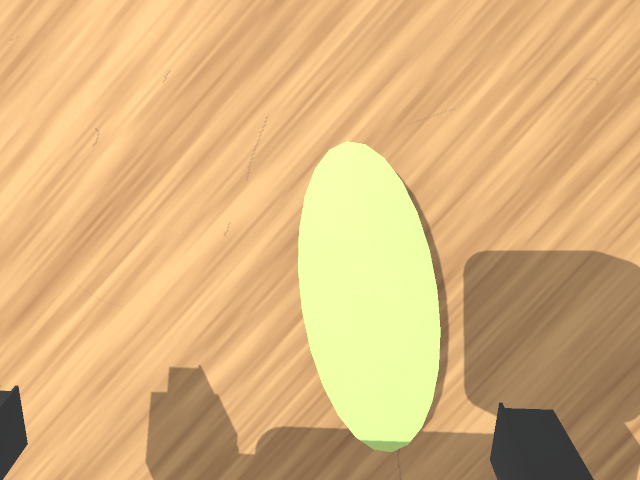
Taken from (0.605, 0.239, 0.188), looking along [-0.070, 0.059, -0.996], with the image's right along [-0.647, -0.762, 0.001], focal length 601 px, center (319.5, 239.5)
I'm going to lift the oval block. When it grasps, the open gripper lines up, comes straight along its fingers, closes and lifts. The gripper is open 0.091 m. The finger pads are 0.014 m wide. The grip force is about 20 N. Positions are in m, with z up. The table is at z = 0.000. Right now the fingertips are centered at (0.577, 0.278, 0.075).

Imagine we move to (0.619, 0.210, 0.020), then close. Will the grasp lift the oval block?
No

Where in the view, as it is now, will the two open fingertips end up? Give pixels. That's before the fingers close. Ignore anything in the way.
(201, 70) and (533, 83)

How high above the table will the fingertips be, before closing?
0.020 m

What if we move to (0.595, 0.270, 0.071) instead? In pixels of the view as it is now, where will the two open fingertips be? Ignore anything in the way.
(0, 315) and (459, 331)

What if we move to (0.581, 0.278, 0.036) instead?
(87, 346) and (441, 358)
